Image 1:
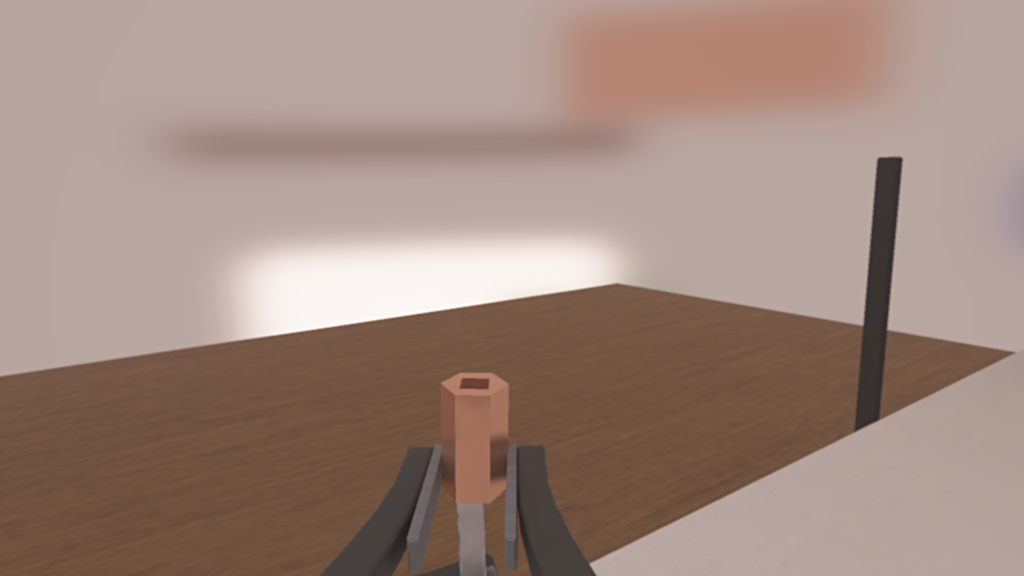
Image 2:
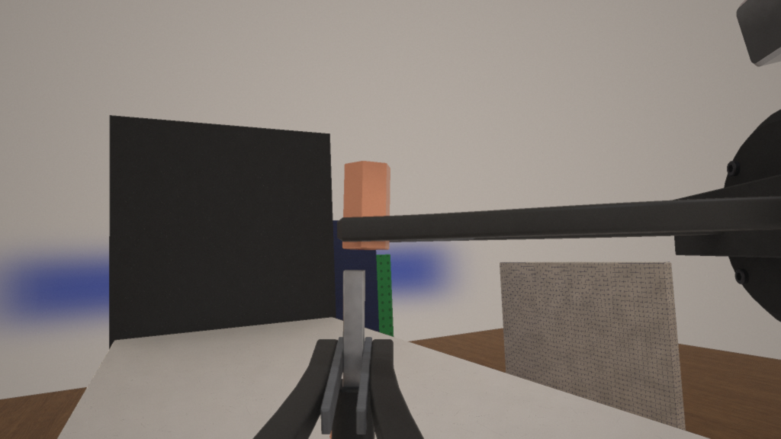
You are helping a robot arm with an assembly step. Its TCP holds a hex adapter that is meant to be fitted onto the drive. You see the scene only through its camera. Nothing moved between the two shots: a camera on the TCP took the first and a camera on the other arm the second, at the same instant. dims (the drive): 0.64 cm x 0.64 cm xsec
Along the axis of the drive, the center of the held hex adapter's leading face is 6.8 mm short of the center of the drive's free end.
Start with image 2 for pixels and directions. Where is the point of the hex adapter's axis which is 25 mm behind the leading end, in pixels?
(367, 172)
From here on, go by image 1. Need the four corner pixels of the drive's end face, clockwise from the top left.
(456, 499), (481, 496), (483, 511), (457, 513)
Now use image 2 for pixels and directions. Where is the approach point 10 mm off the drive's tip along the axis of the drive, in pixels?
(354, 238)
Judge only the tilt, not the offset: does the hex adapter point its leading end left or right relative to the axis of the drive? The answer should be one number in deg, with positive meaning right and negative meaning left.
-1
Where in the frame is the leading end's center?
(366, 249)
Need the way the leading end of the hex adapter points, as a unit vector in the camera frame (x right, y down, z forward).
[-0.02, 1.00, -0.10]
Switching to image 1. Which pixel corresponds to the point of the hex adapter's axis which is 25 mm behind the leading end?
(474, 391)
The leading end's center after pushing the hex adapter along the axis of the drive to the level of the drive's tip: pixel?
(475, 513)
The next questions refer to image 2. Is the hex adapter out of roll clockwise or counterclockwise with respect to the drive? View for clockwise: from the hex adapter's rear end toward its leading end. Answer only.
Clockwise
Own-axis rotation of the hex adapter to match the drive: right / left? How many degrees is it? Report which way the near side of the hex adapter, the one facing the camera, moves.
Right, 9°
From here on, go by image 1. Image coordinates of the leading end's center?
(474, 488)
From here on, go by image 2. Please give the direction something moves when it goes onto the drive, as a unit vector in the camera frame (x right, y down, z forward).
[0.00, 1.00, -0.06]
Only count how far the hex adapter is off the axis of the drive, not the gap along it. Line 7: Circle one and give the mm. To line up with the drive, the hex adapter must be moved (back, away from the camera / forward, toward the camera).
Forward, toward the camera, 1.0 mm
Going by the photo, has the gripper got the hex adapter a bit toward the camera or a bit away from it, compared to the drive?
A bit away from the camera, 1.0 mm.
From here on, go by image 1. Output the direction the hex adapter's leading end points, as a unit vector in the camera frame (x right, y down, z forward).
[-0.01, 0.97, 0.22]
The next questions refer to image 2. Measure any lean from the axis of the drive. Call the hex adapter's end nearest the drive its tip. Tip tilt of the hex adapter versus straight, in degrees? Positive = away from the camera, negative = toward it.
-2°
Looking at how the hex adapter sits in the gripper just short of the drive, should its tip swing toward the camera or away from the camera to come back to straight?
Its tip should swing 2° away from the camera.
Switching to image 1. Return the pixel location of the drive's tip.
(469, 505)
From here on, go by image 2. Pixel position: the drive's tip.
(354, 270)
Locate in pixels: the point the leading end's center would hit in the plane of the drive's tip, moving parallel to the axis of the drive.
(366, 270)
